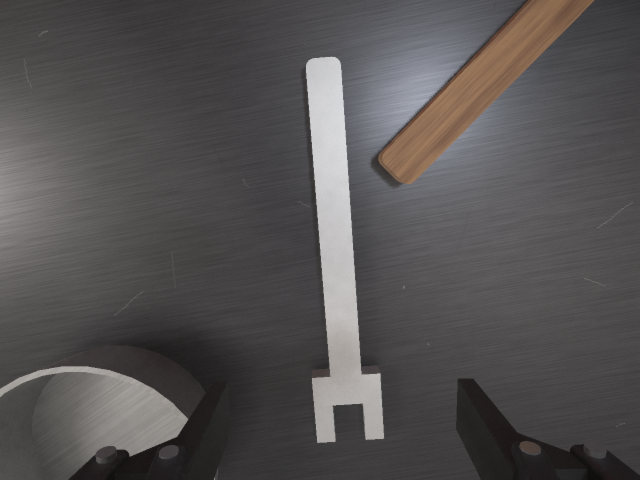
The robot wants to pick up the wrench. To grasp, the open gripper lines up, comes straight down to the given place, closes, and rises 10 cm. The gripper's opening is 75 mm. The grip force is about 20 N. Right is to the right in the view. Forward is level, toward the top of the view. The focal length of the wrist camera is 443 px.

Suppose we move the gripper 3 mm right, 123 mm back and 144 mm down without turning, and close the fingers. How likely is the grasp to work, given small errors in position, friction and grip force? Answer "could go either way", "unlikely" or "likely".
unlikely

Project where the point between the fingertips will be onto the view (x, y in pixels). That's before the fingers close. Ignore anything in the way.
(338, 457)

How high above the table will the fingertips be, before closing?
4 mm

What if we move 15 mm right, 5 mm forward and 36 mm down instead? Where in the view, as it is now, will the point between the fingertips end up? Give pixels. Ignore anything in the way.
(377, 345)

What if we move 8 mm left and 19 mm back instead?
(317, 456)
